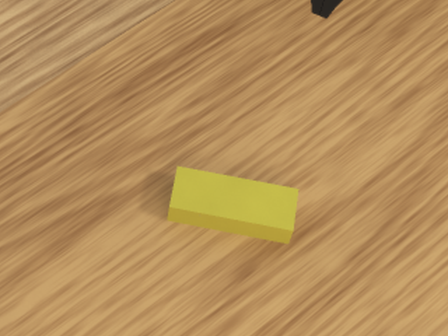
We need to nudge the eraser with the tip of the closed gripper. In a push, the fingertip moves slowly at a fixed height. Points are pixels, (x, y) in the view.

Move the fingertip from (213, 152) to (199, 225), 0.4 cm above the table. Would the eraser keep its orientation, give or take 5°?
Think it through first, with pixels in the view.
In the view, it goes mostly down.
The center of mass is at (232, 204).
The push's line passes left of the center of mass.
Pushing down, left of the center of mass, turns it counterclockwise.
Answer: No.
